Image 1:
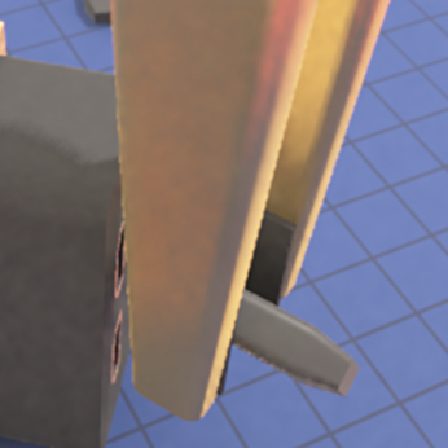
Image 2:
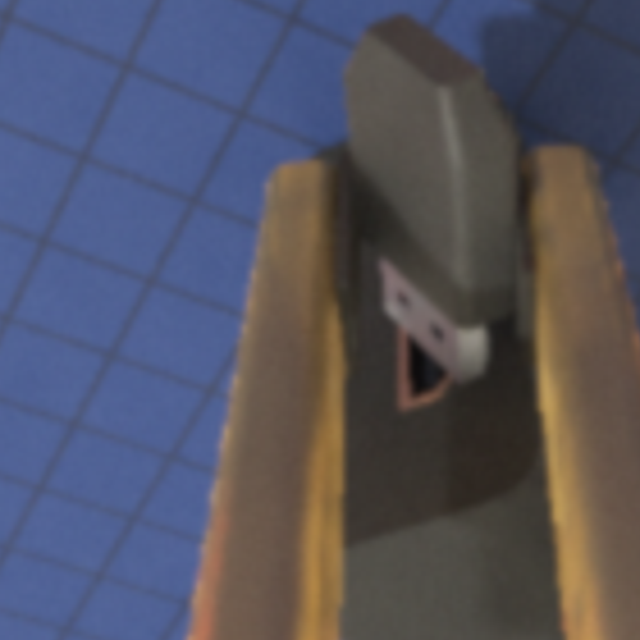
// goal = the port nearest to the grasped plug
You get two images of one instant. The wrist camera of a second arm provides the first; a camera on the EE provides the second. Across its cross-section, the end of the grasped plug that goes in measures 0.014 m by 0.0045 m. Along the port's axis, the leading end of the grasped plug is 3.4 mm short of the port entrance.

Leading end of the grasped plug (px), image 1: (138, 265)
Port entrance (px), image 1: (120, 260)
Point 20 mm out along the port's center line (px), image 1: (249, 285)
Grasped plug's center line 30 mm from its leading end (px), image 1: (320, 362)
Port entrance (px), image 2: (428, 347)
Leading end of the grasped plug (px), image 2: (441, 338)
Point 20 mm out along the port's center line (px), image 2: (344, 210)
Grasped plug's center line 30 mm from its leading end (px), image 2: (425, 90)
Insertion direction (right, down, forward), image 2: [0.42, 0.69, 0.59]
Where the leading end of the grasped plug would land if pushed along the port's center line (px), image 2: (454, 360)
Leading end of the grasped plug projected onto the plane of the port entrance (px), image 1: (116, 261)
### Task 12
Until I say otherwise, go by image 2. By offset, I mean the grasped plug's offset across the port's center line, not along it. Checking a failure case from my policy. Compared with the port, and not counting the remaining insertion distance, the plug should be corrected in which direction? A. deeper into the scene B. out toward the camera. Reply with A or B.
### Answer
A
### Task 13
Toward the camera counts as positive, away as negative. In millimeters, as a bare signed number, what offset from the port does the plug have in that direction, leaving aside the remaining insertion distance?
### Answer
4.2
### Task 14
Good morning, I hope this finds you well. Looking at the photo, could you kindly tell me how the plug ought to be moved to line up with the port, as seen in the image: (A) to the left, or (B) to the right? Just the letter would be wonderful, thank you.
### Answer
A
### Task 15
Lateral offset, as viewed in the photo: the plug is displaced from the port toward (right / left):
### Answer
Right
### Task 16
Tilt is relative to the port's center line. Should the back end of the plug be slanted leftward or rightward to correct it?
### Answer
It should be slanted leftward.
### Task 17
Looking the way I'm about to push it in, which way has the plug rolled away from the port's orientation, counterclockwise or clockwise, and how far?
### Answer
Counterclockwise, 32°.
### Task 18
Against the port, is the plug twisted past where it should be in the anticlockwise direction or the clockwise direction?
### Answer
anticlockwise
